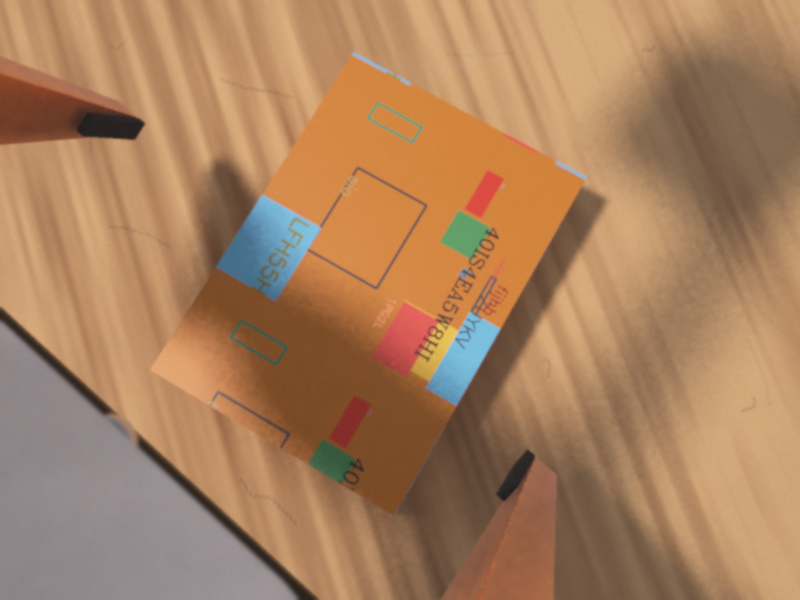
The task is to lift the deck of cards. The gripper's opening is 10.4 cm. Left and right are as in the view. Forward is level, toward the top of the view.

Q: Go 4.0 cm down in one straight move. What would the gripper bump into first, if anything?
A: The table
